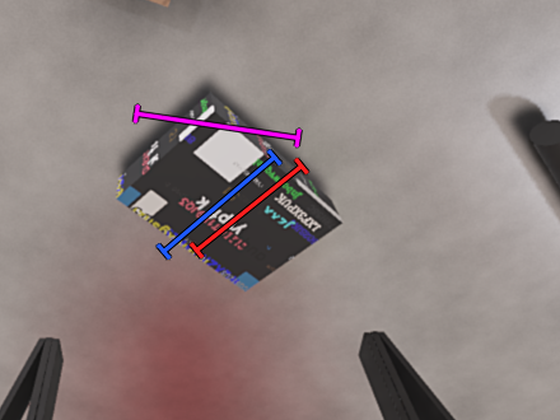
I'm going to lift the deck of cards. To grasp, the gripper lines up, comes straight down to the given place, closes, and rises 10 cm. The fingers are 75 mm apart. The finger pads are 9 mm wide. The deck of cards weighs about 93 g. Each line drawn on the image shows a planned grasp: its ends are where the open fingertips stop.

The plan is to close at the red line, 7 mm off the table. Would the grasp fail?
No
